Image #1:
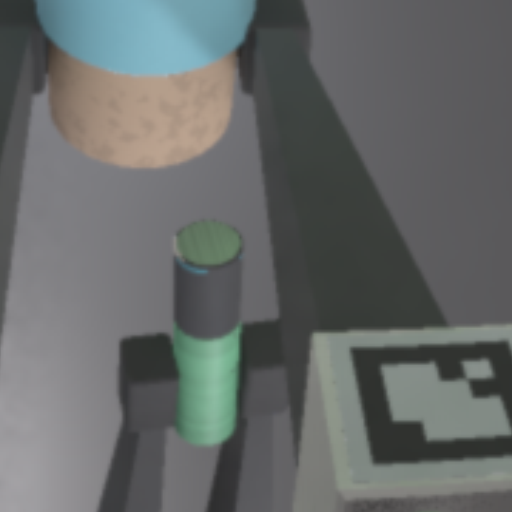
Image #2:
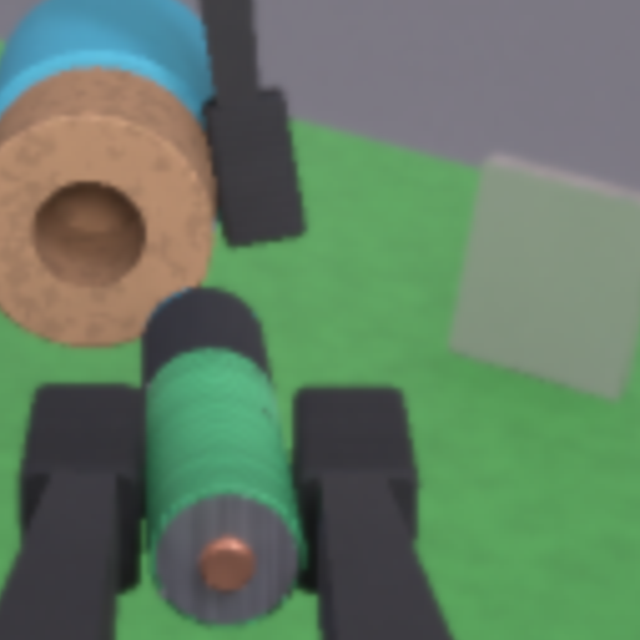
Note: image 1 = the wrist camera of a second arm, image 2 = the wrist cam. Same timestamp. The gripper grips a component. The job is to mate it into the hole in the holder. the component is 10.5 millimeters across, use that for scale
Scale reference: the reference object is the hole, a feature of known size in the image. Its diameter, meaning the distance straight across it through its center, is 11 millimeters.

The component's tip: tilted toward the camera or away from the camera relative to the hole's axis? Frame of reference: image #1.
away
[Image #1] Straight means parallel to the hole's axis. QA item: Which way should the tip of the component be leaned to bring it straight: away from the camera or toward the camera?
The tip should be leaned 4° toward the camera.
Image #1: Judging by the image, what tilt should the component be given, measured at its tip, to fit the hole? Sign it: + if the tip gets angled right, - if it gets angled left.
4°
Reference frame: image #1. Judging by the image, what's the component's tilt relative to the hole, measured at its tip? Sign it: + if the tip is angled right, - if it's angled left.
-4°
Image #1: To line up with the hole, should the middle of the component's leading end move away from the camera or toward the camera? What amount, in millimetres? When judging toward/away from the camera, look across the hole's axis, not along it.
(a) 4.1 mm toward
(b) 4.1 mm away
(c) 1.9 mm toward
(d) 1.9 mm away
c
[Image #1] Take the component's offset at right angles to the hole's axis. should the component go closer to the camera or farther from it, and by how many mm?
closer to the camera, 1.9 mm
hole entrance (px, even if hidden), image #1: (139,106)
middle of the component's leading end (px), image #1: (208,242)
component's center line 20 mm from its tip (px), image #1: (206,331)
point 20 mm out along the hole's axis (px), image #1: (134,209)
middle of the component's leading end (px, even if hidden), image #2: (202,343)
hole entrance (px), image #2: (88,234)
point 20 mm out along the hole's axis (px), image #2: (75,315)
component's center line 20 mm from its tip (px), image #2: (212,429)
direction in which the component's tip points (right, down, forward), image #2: [-0.07, -0.29, 0.96]
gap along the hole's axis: 28.0 mm
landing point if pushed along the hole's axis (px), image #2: (205,228)
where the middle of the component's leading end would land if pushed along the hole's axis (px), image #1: (223,103)
